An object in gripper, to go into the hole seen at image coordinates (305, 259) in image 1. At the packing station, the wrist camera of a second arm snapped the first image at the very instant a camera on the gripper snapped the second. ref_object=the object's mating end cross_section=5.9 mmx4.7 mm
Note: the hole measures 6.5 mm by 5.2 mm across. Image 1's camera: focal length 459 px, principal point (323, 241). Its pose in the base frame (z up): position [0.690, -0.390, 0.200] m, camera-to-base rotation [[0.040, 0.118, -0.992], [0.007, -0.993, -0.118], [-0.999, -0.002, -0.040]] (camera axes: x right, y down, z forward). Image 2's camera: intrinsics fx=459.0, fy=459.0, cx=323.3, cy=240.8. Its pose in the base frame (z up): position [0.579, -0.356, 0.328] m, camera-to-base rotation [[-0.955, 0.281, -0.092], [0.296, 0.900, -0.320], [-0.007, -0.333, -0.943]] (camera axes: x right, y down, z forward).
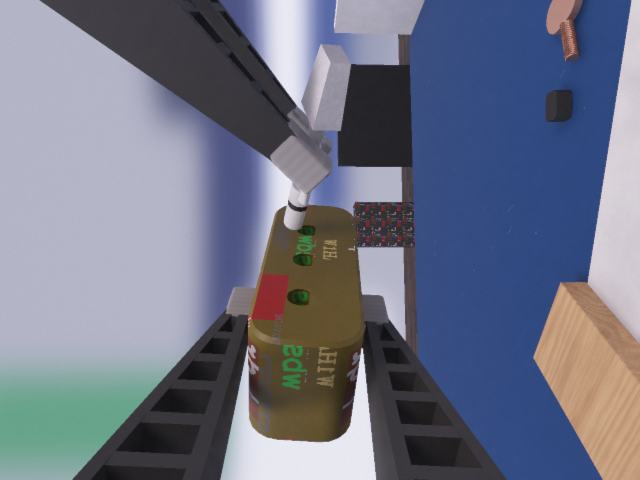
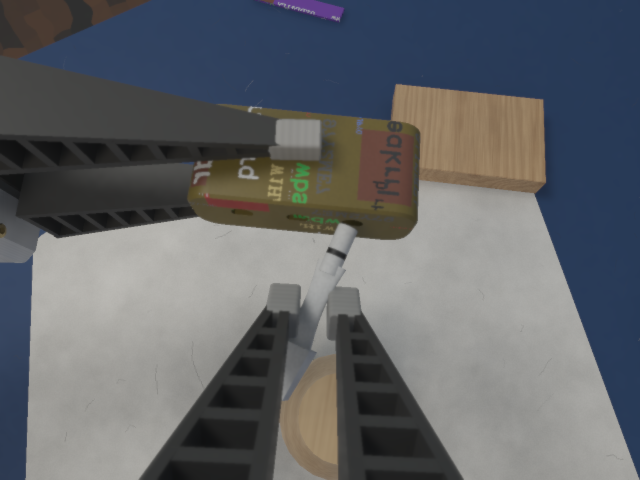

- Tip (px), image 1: (293, 222)
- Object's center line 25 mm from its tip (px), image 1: (310, 154)
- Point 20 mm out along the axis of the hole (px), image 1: (309, 188)
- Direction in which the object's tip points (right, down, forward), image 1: [-0.22, 0.65, 0.73]
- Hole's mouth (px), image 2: (297, 218)
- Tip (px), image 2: (348, 227)
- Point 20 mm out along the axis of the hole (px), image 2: (289, 283)
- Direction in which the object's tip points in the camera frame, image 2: [0.41, -0.91, 0.12]
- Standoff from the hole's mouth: 2.7 mm
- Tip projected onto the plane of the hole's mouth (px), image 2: (349, 218)
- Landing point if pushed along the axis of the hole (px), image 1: (293, 231)
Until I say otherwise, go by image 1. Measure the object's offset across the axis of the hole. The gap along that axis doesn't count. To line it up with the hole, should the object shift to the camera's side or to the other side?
the camera's side
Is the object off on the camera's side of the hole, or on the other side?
the other side
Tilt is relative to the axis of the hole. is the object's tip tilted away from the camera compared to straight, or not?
yes
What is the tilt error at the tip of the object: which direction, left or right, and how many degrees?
Left, 8°
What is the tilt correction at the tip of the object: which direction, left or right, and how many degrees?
Right, 8°
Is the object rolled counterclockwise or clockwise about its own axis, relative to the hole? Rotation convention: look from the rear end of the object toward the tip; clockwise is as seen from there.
Counterclockwise
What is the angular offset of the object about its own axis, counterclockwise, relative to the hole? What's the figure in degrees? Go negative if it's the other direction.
19
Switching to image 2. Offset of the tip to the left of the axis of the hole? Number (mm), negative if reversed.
-15.2
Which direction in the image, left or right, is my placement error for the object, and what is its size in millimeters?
Right, 15.2 mm
